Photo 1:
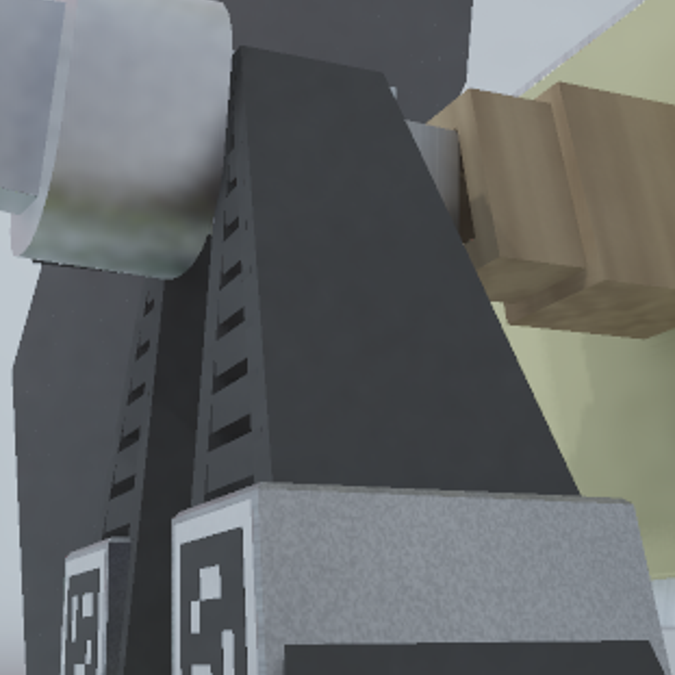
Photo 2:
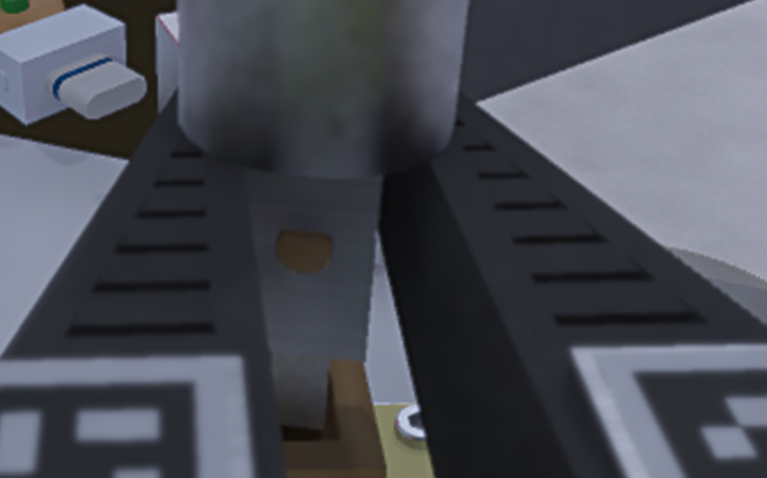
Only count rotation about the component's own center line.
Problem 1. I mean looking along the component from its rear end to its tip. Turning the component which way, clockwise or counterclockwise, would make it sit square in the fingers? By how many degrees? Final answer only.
counterclockwise, 11°

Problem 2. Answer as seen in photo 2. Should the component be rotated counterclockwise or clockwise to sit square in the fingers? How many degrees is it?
counterclockwise, 11°

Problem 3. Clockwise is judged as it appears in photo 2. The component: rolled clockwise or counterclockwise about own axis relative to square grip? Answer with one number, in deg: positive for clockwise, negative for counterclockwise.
11

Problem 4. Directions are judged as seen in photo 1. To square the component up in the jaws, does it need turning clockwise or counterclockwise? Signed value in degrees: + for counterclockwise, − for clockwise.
11
